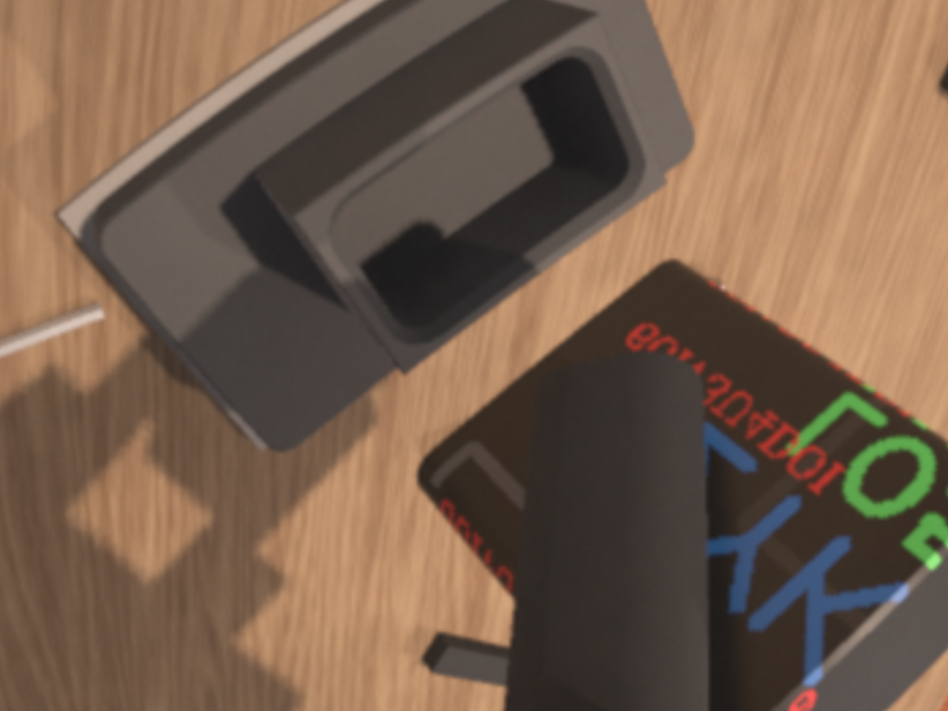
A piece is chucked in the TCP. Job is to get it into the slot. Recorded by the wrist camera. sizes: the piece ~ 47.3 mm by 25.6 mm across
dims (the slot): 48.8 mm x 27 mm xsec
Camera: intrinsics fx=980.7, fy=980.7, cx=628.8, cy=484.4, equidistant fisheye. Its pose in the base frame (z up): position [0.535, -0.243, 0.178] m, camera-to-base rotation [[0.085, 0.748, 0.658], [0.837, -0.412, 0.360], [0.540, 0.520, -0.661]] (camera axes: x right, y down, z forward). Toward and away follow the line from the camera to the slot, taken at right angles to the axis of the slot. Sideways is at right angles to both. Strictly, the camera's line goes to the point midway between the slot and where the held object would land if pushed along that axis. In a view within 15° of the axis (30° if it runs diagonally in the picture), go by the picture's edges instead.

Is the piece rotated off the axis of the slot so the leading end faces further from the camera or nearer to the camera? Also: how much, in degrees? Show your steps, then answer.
If it were straight, the piece would be seen about 43° from end-on
It's seen about 49° from end-on
Its rear end leans 49 - 43 = 6° further from the camera, so its leading end points nearer to the camera
So: 6 degrees nearer
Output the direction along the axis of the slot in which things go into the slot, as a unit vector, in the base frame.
[0.00, 0.00, -1.00]
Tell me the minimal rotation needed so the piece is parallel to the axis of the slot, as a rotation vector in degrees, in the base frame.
[3, -4, 0]
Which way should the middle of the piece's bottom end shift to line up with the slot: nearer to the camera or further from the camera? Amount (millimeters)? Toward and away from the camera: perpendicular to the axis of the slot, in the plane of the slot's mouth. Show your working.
Leading end at (575, 409), slot at (497, 196)
Gap along the axis ≈ 34.5 mm
Pushed straight in, it lands at (471, 313)
Its miss has a component of 53.7 px further from the camera
Scale that way ≈ 5.09 px/mm
Offset = 53.7 / 5.09 = 10.6 mm
So: 10.6 mm nearer
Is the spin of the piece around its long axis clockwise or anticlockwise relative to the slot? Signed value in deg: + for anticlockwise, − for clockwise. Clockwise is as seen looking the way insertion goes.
1
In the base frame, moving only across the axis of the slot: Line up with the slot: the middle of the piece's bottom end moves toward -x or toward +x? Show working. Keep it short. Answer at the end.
Move toward the bottom of the picture ≈ -17.5 mm, along [0.58, -0.81, 0.00]
Move further from the camera ≈ -10.5 mm, along [0.81, 0.58, 0.00]
x: -17.5 × 0.58 + -10.5 × 0.81 = -18.7 mm
So: -x
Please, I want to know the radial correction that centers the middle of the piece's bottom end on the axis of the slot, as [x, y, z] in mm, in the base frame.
[-18.7, 8.1, 0.0]
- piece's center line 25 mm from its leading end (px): (688, 510)
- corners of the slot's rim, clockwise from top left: (329, 221), (587, 47), (643, 178), (413, 345)
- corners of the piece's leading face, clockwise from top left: (409, 468), (674, 251), (715, 362), (485, 557)
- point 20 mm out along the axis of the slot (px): (558, 236)
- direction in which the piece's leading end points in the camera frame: [-0.59, -0.55, 0.59]
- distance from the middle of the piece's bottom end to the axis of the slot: 20.4 mm
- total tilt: 5 degrees
